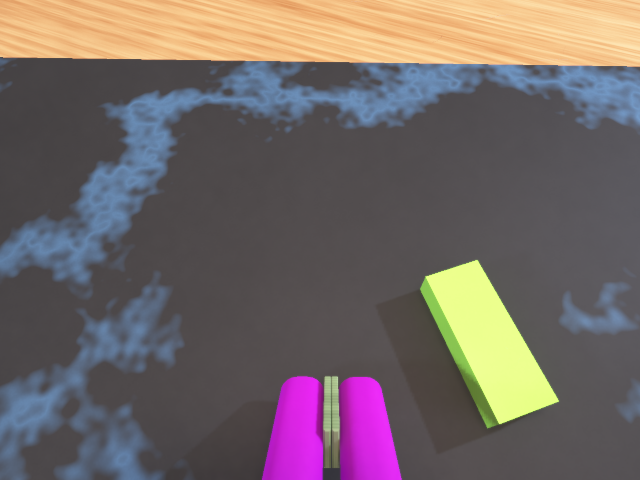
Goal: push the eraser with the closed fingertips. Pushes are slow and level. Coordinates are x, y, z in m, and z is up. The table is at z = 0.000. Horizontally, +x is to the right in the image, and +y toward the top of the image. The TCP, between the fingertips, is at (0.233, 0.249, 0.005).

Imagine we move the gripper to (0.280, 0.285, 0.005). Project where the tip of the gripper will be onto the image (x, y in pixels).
(462, 287)

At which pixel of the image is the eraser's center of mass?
(482, 339)

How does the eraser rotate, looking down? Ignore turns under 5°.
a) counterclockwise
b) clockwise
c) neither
b

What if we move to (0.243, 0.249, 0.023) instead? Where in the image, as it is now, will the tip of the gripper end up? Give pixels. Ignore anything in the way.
(366, 380)

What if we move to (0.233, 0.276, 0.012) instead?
(330, 305)

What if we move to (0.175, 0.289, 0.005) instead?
(171, 278)

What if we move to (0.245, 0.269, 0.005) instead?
(366, 331)

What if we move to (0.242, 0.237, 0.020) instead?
(366, 430)
